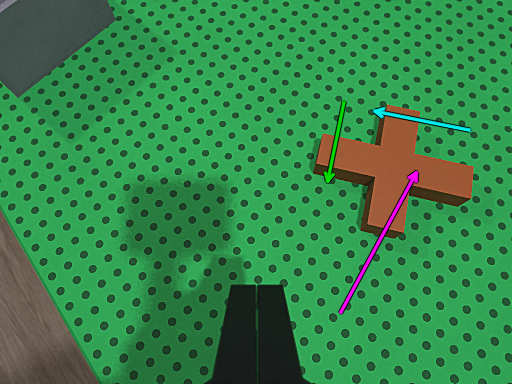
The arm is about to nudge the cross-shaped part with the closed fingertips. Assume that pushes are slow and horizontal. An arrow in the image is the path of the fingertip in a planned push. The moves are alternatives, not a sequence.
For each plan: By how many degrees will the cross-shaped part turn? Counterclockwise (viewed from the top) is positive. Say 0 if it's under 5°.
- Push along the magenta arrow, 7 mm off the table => 30
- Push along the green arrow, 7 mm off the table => 45
